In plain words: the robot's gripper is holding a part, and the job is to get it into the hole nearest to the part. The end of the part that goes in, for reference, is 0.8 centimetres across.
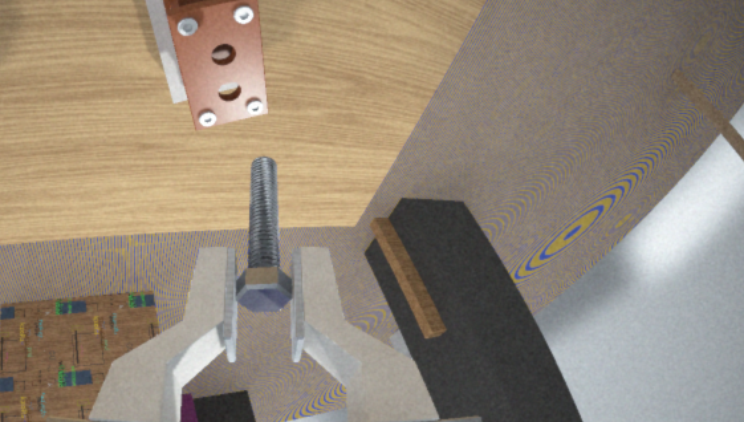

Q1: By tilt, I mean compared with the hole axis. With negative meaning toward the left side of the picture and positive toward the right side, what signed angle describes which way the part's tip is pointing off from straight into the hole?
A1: +15°
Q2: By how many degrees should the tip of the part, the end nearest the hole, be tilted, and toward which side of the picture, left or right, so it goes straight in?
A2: 15° to the left
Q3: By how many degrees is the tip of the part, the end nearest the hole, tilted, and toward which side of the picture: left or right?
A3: 15° to the right
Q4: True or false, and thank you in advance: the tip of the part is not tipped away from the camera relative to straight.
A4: False
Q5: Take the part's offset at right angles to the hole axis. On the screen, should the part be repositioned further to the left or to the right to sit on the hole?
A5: It should be repositioned further to the left.
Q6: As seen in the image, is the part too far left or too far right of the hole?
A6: Too far right
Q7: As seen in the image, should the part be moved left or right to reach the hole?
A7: Left
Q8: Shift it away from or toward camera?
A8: Toward
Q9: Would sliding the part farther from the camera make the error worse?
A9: Yes
